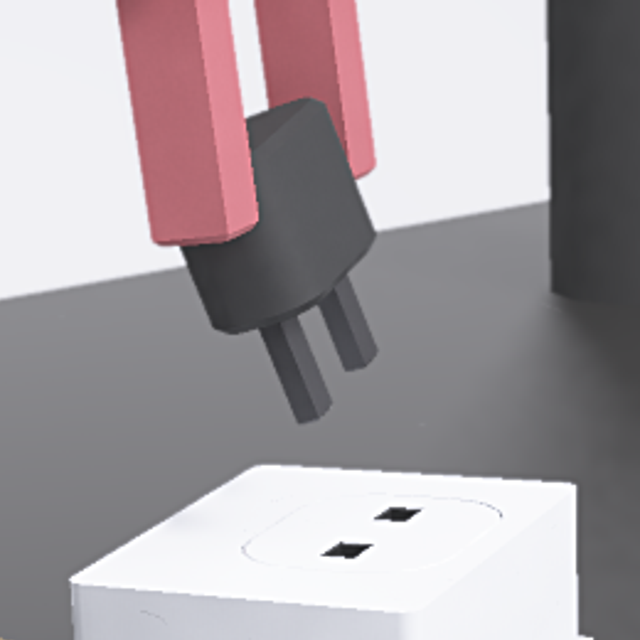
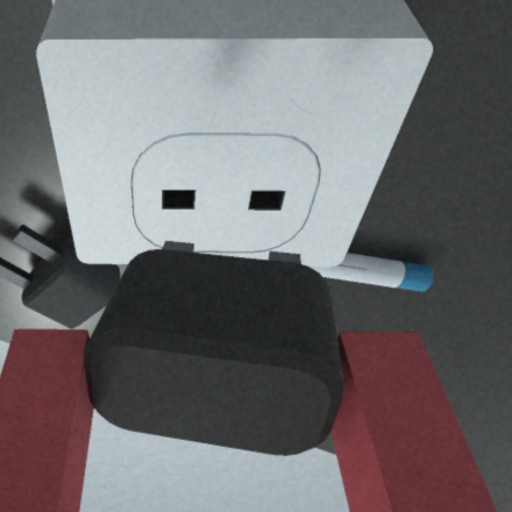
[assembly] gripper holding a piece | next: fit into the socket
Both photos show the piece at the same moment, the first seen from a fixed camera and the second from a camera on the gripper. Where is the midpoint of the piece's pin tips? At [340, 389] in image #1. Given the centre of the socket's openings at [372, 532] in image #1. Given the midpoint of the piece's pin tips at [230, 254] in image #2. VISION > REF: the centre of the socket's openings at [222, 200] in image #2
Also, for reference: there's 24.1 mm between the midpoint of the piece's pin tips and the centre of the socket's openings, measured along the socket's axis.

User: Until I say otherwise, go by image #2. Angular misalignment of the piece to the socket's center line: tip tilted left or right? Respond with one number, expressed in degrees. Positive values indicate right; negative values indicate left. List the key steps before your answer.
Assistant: Tip at [230, 254]
30 mm back along its center line: [215, 339]
If it were straight, that would be at [240, 375]
The difference has a component of 21.5 px left
At about 5.9 px/mm, that's 21.5 / 5.9 = 3.6 mm
Its tail end leans asin(3.6 / 30) = 7° that way, so its tip points right
=> +7
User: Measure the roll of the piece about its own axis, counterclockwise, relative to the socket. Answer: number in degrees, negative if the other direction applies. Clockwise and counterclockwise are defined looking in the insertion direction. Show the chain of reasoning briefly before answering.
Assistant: Across its tip, its midline runs from [165, 247] to [298, 261]
Matched to the socket, that would run from [165, 246] to [298, 262]
So it's rolled about 1° counterclockwise
=> +1
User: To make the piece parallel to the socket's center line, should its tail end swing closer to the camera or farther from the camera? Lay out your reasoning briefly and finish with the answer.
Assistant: If it were straight, the piece would be seen about 45° from end-on
It's seen about 28° from end-on
Its tail end leans 45 - 28 = 17° closer to the camera, so its tip points farther from the camera
=> Farther
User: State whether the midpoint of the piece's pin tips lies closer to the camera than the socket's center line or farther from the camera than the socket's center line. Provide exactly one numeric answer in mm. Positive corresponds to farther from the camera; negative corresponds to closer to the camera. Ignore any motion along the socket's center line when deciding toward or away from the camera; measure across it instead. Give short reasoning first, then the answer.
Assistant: Image #2: tip at [230, 254], socket at [222, 200]
Image #1: tip at [340, 389], socket at [372, 532]
Let g be the gap along the axis, d the offset away from image #2's camera, and s the offset to the right in image #2
s ≈ 1.0 mm
In image #2 it looks 11.3 mm out along the axis: 0.63 g + 0.78 d = 11.3
In image #1 it looks 23.7 mm out along the axis: 0.96 g - 0.06 d + 0.27 s = 23.7
Solving: g = 24.1 mm, d = -5.0 mm
=> -5.0
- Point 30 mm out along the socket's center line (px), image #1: [367, 355]
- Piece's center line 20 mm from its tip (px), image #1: [295, 280]
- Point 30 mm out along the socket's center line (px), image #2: [228, 291]
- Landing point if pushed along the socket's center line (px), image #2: [225, 183]
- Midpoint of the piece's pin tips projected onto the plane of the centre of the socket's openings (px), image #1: [344, 529]
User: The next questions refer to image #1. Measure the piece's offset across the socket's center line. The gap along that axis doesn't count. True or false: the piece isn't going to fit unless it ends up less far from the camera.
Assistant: True
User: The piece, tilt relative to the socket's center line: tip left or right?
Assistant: Right
